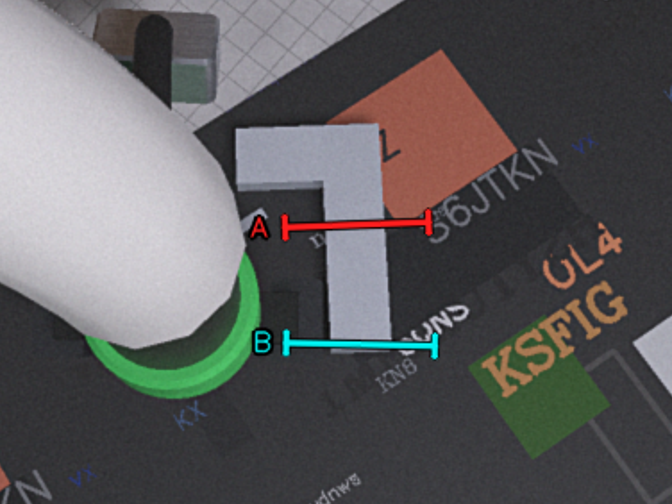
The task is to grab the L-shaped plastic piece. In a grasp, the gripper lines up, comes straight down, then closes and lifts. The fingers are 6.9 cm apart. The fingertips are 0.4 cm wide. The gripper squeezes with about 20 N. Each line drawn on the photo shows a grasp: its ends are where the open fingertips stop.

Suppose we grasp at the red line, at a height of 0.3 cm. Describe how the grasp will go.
It's held firmly, and lifts cleanly.
